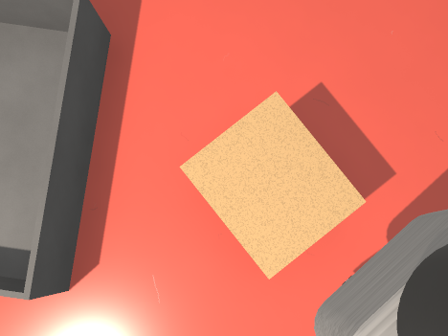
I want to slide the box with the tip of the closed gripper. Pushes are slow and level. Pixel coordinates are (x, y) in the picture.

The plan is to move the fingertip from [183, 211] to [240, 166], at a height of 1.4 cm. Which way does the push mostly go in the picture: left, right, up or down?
right

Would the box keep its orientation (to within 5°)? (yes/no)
no
